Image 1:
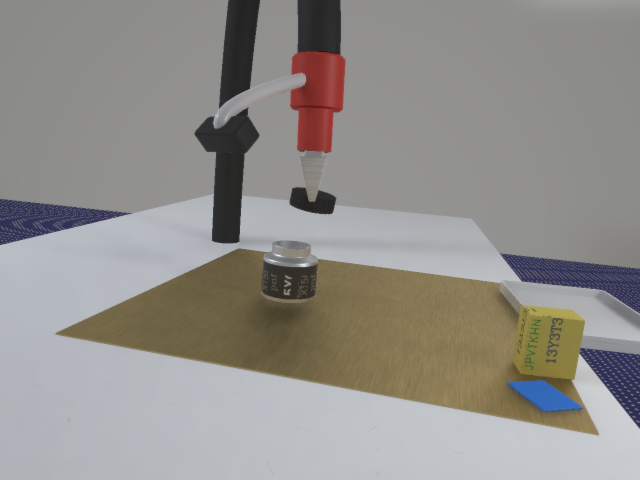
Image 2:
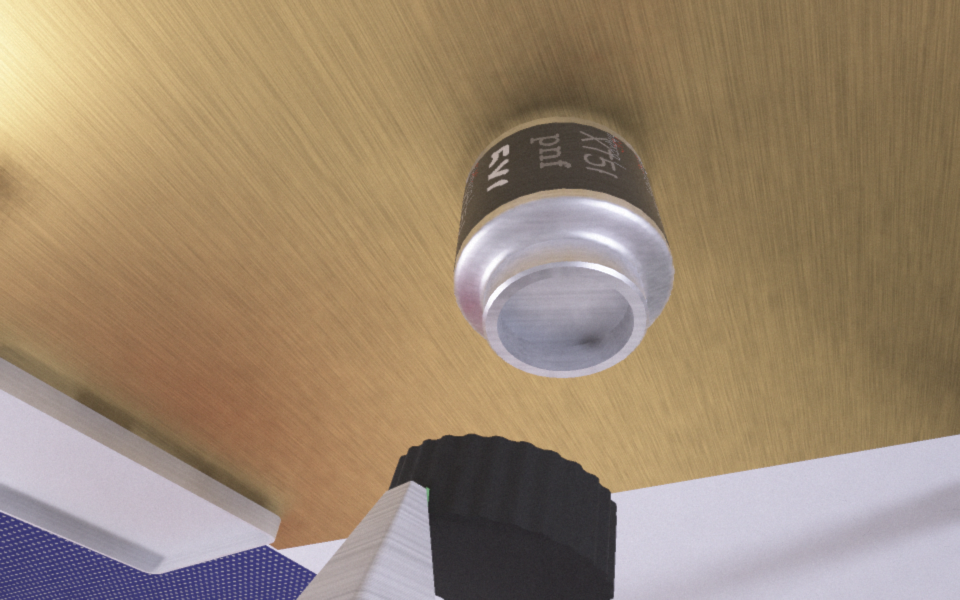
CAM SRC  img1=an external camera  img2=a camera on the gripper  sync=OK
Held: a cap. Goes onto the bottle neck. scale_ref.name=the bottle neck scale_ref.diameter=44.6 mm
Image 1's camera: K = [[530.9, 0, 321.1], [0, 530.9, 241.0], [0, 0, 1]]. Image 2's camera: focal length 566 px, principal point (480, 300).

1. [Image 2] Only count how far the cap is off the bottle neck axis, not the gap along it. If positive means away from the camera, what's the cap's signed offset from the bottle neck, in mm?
+9.8 mm
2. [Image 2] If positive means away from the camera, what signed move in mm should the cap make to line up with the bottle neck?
-9.8 mm
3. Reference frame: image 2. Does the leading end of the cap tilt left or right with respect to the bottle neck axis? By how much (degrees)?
9° right
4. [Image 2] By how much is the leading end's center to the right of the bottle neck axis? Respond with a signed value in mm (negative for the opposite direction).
-16.3
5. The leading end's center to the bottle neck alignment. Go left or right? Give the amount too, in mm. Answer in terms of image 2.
16.3 mm right
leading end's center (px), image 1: (311, 207)
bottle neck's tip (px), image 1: (291, 244)
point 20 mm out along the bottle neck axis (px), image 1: (293, 227)
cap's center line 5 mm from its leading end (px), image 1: (312, 203)
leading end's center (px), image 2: (503, 498)
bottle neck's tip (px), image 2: (564, 327)
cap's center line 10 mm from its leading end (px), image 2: (494, 541)
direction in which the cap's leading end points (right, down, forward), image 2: [0.21, -0.68, 0.70]
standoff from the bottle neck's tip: 44.0 mm
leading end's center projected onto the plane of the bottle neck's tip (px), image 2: (506, 352)
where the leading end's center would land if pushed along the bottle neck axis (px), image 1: (308, 245)
